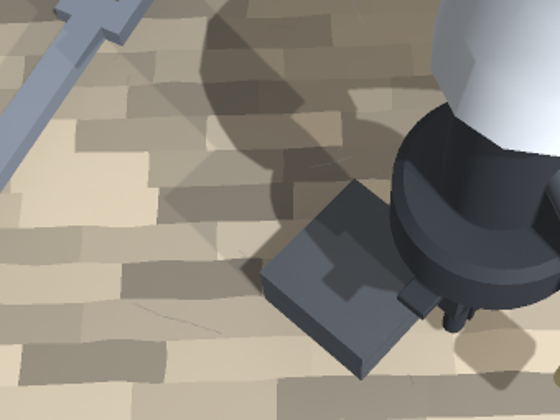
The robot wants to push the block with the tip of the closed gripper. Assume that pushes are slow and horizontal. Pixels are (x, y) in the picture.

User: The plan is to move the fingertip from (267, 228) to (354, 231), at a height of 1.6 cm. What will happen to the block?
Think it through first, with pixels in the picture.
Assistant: In the picture, it goes mostly right.
The center of mass is at (357, 279).
The push's line passes above the center of mass.
Pushing right, above the center of mass, turns it clockwise.
Answer: It slides, and turns clockwise by about 20° (seen from above).
